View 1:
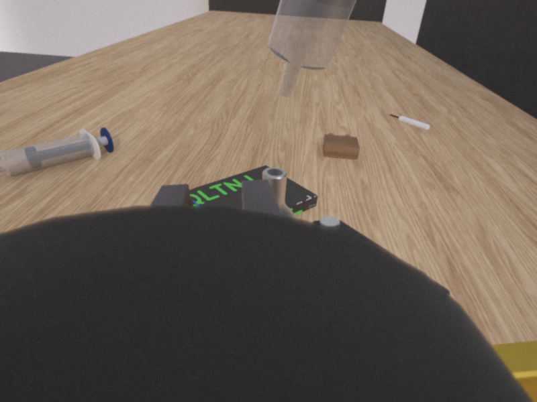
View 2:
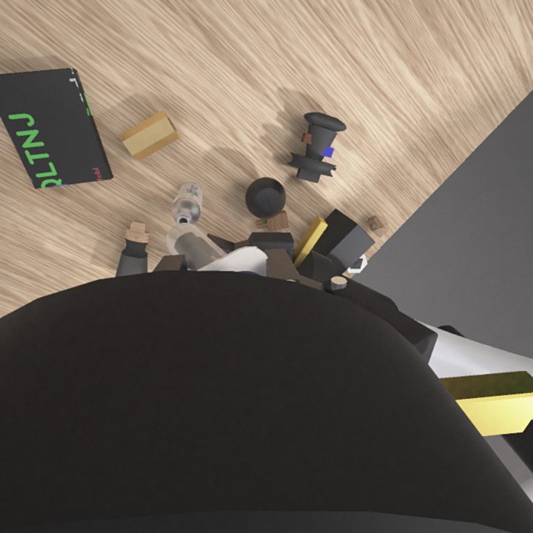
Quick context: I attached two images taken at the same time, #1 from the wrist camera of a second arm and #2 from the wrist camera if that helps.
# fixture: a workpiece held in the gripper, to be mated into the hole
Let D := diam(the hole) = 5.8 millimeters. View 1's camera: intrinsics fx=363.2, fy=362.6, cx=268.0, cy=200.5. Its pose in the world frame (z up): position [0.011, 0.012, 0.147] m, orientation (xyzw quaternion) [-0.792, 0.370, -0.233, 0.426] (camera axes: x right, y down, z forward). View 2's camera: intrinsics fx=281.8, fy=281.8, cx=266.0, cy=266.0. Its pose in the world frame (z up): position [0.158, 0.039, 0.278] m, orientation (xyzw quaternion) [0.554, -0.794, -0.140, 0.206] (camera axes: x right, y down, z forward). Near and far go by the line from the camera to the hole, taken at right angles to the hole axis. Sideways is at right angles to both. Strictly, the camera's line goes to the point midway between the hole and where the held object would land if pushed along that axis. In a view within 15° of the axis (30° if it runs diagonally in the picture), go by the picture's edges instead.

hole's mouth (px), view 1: [274, 172]
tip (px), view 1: [284, 93]
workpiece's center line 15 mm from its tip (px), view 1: [300, 49]
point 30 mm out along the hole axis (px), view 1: [280, 88]
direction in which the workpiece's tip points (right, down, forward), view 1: [-0.28, 0.68, 0.67]
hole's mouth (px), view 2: [183, 221]
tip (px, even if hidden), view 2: [179, 234]
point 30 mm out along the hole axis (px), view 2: [179, 237]
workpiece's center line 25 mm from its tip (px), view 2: [189, 245]
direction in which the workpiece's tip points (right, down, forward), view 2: [-0.46, -0.34, 0.82]
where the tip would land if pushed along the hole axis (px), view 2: [183, 219]
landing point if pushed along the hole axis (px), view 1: [278, 171]
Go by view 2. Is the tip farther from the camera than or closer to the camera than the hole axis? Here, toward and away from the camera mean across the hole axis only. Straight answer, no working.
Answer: closer
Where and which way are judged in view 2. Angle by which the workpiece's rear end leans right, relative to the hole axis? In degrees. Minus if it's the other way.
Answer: 14.8
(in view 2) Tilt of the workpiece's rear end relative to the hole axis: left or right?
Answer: right
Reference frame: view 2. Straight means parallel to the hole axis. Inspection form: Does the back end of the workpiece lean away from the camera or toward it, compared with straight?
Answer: The back end leans 10.9° toward the camera.
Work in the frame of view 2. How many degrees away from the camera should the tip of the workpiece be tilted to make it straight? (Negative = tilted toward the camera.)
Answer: -10.9°
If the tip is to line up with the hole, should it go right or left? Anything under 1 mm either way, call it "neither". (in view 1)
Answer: left
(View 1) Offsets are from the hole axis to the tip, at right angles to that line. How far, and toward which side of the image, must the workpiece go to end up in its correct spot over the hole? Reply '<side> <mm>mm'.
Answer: left 1mm
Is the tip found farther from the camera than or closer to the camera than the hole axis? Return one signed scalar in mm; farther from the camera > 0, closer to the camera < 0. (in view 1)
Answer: 1
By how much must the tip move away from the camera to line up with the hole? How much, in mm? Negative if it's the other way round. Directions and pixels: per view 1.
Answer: -1
